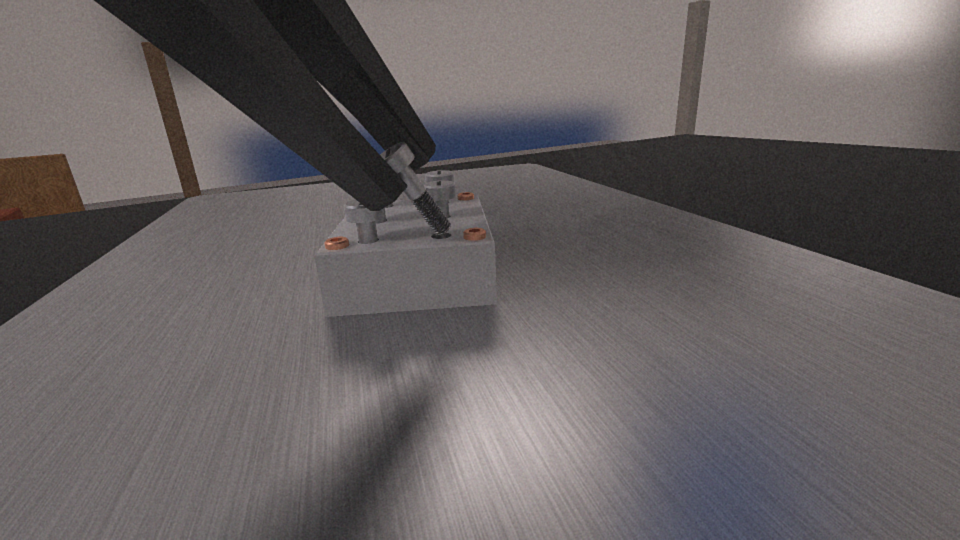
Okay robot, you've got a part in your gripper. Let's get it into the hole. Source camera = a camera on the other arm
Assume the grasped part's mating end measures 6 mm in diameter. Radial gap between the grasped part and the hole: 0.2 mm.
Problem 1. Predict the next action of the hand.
Swing the part's upper end 29° right and 10° farther from the camera, pivoting on its leading end. Move the part 0.9 mm left and 1.3 mm closer to the camera. Then slide it straight in.
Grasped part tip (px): [443, 229]
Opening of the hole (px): [441, 235]
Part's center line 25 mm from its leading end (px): [395, 163]
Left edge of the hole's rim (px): [430, 236]
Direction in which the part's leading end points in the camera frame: [0.51, 0.71, 0.48]
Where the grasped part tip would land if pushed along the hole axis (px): [444, 234]
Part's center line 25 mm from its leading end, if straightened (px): [437, 147]
